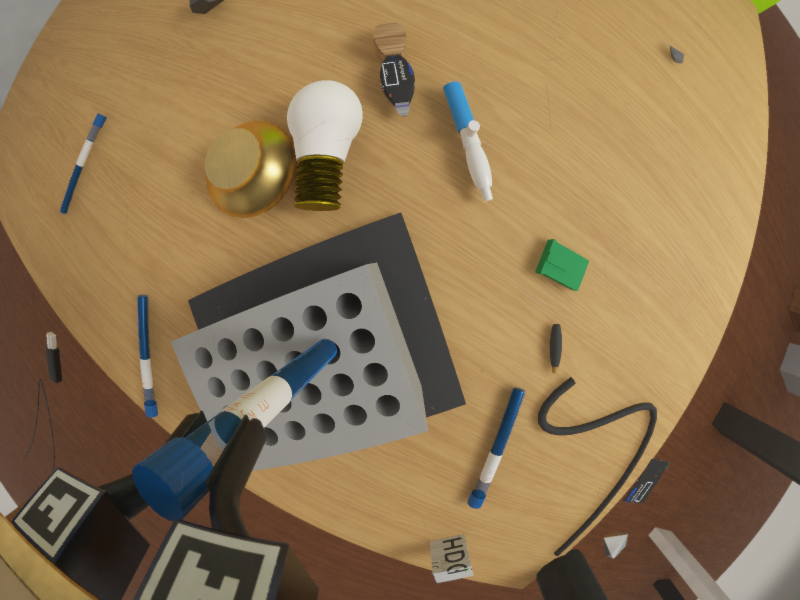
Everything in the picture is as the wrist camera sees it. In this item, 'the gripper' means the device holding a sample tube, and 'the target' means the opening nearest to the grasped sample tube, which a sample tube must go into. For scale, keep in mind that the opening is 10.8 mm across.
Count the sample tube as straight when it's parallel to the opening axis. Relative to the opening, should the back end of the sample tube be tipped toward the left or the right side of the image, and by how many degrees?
Toward the right side, 4 degrees
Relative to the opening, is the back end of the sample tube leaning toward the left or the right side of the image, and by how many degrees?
Toward the left side, 4 degrees
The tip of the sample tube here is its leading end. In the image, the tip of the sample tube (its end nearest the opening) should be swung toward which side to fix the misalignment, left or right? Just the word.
left
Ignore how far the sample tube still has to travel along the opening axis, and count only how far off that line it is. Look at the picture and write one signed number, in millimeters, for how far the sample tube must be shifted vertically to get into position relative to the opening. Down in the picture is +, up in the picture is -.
+1.8 mm
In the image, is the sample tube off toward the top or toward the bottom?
Top
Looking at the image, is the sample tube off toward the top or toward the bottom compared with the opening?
It's off toward the top of the image.
